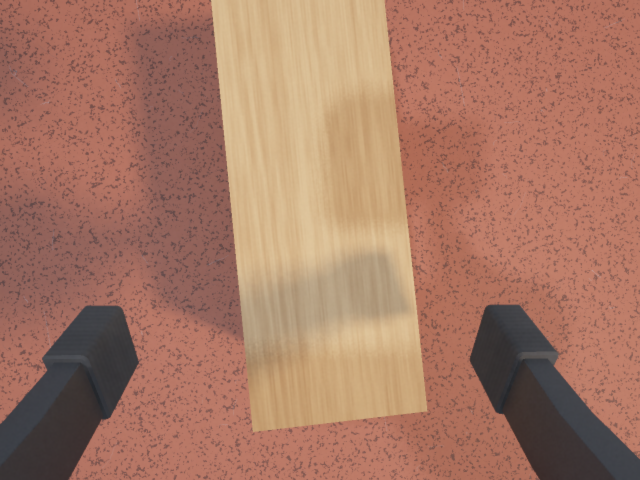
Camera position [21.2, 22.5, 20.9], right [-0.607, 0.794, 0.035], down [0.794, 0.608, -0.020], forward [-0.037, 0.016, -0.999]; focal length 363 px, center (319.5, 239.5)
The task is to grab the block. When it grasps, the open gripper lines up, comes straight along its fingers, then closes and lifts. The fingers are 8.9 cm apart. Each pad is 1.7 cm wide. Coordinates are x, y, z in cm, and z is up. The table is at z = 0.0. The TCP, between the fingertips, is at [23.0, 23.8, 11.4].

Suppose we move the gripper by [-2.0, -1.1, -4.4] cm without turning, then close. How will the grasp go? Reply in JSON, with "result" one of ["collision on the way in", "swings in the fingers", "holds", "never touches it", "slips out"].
{"result": "holds"}

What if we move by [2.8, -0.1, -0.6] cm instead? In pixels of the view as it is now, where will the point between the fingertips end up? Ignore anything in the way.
[240, 409]

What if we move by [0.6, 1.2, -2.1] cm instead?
[323, 356]

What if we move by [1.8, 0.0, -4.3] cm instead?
[278, 344]

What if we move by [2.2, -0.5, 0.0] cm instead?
[240, 391]
